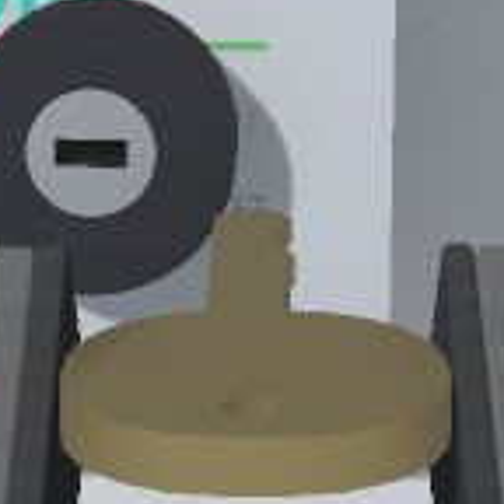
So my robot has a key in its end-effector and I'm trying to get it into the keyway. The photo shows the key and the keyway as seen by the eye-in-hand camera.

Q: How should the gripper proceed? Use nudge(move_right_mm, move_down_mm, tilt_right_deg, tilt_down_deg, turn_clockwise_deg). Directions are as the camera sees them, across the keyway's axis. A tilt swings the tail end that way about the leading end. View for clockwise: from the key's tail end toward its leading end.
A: nudge(-16.3, -0.8, 0, 2, 1)
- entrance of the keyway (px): [90, 153]
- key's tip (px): [254, 221]
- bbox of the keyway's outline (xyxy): [53, 138, 128, 167]
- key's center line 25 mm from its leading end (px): [255, 305]
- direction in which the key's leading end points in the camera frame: [0.00, -0.05, 1.00]
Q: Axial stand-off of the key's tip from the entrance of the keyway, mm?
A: Hard to tell when looking along the axis: roughly 14 to 32 mm. A look from the side would settle it.
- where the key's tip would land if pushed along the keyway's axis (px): [255, 161]
